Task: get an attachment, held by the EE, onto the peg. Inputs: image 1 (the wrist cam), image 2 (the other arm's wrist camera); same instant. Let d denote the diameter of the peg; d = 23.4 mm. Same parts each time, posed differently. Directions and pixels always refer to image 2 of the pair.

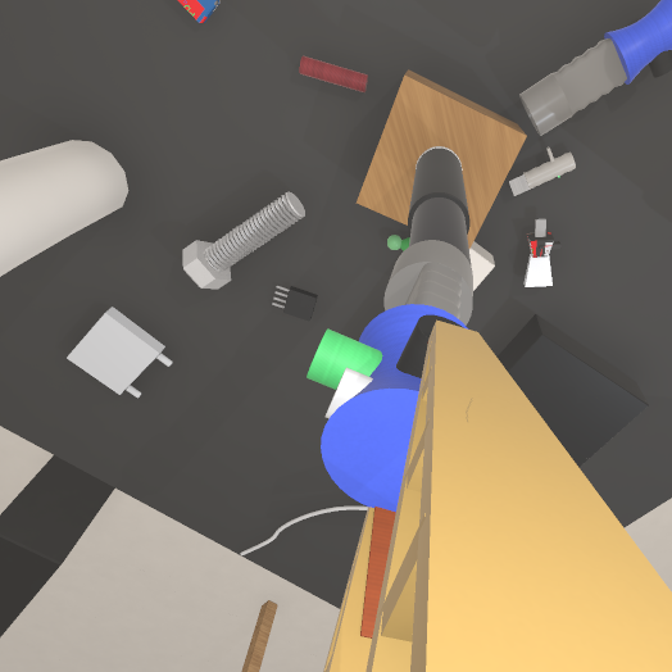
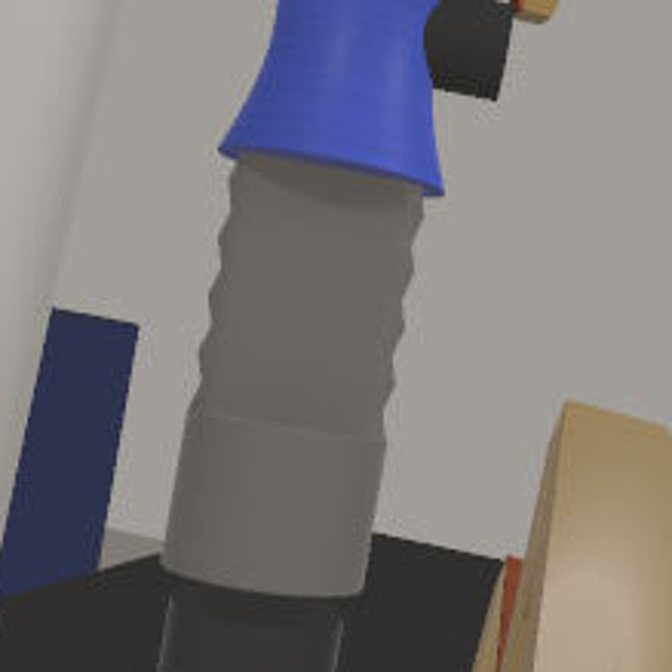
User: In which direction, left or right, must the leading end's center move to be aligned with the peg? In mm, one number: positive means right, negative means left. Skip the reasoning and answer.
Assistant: 0
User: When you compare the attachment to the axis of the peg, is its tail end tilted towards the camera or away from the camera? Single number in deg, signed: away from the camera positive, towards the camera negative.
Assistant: 4
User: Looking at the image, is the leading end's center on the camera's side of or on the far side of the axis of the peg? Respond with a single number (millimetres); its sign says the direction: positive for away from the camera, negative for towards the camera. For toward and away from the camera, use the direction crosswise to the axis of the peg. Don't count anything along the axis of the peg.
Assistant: 2
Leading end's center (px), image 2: (262, 576)
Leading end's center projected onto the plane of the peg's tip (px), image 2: (258, 600)
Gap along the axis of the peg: 3 mm

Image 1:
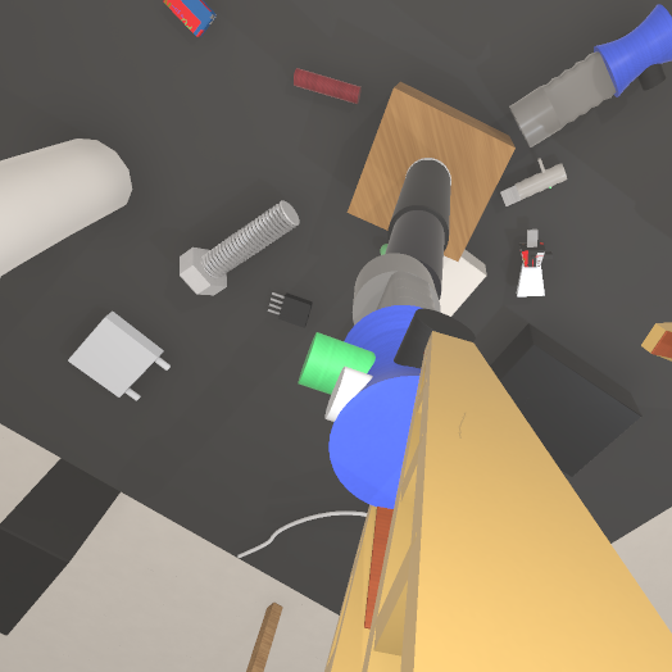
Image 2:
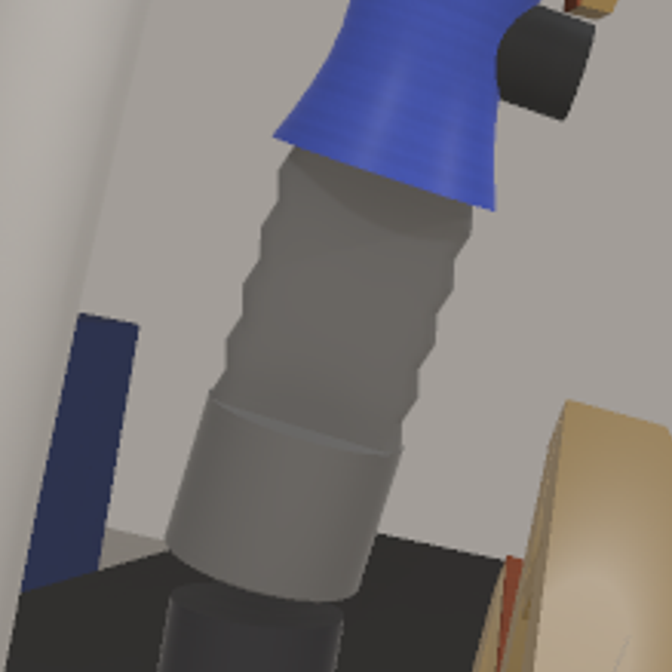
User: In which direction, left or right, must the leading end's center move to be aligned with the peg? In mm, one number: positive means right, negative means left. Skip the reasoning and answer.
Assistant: 0
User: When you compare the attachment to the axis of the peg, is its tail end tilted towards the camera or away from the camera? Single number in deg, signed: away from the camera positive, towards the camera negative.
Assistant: -5
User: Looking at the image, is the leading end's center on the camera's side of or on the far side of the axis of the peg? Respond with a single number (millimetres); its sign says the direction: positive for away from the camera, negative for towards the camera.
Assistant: 5
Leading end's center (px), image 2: (262, 562)
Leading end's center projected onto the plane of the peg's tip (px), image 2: (256, 596)
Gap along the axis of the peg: 5 mm

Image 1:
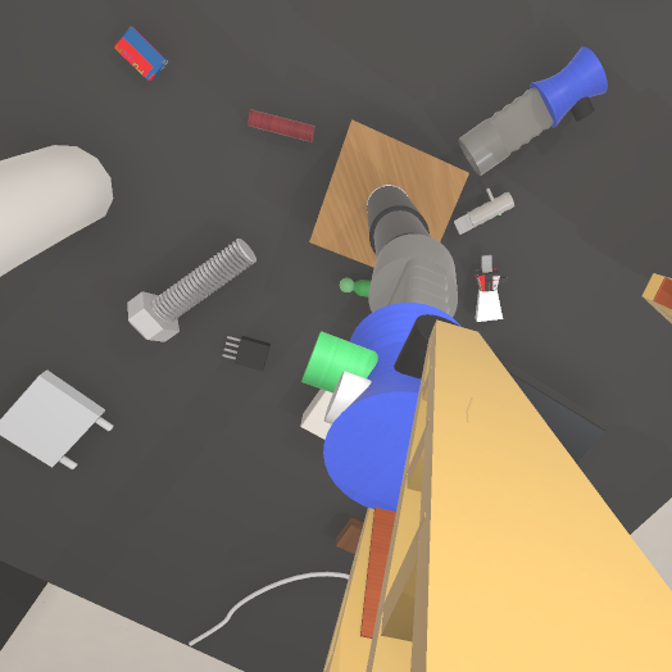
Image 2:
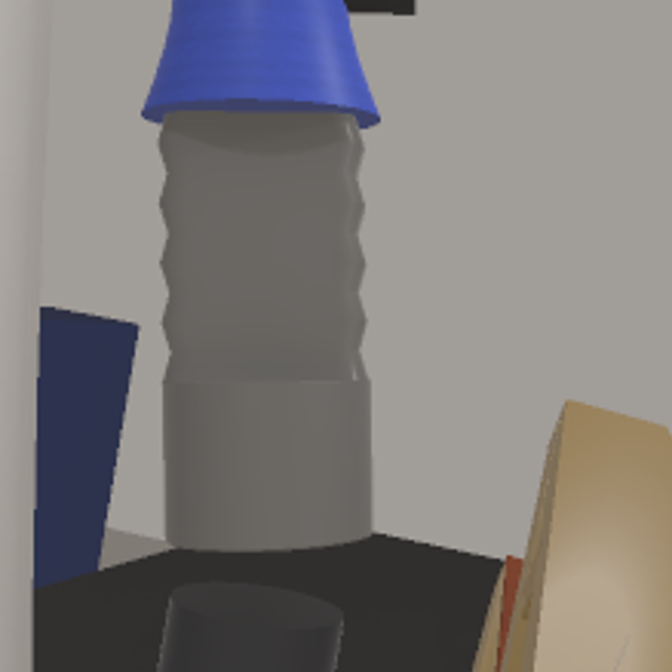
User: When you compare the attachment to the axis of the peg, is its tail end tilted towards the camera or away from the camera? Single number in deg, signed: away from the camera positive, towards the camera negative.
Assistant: 3
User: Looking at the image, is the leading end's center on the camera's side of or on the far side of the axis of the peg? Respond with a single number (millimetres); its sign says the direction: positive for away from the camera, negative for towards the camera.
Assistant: -1
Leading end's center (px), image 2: (270, 536)
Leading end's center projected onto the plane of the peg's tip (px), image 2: (258, 605)
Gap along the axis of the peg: 10 mm

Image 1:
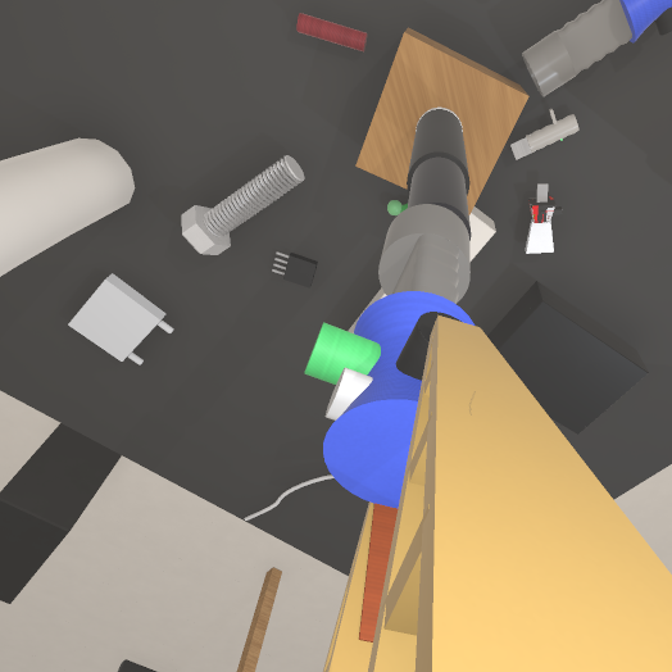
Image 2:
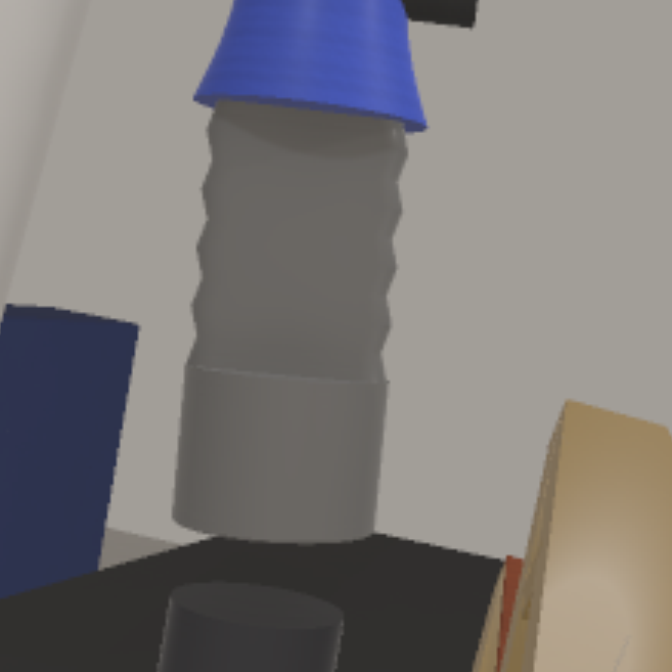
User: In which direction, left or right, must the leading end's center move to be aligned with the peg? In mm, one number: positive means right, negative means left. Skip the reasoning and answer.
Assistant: 0
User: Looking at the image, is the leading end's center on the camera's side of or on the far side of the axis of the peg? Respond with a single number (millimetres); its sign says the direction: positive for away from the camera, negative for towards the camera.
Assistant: 3
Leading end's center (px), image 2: (274, 524)
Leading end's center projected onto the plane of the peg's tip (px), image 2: (261, 599)
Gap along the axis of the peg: 11 mm

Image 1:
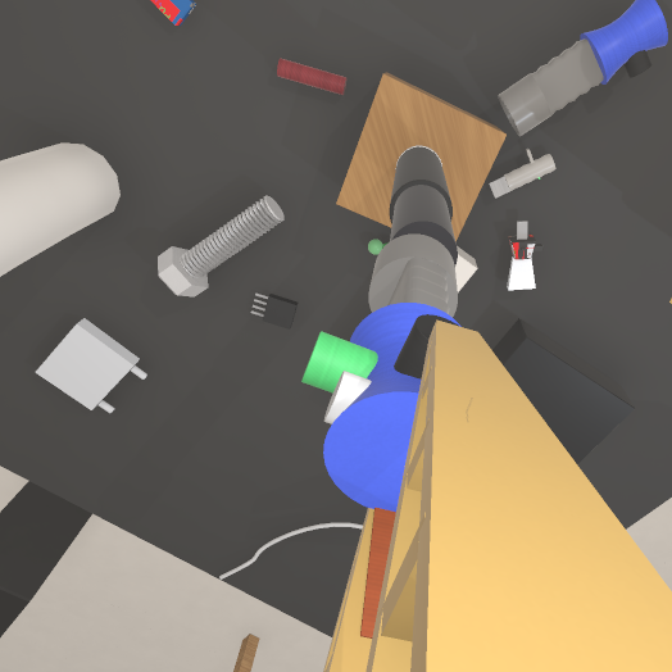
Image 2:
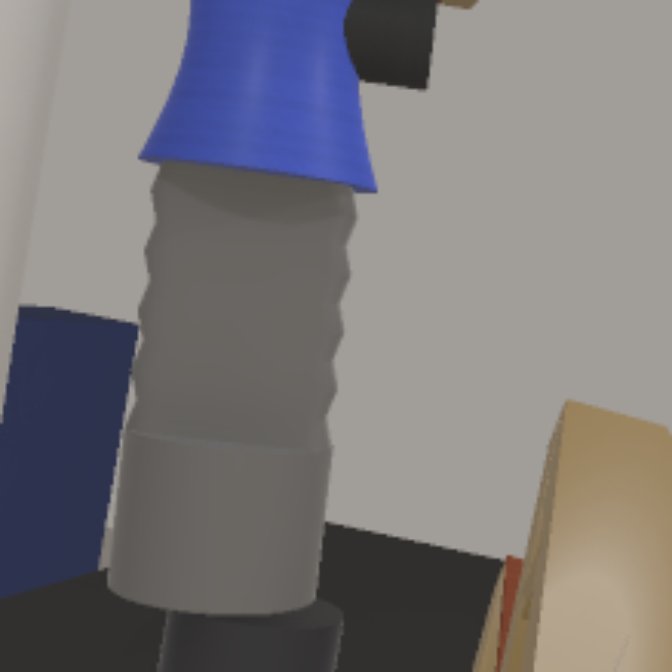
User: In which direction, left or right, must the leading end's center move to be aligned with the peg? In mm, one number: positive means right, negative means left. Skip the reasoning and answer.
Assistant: 6
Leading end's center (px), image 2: (213, 590)
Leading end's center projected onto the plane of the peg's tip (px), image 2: (212, 597)
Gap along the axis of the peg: 1 mm
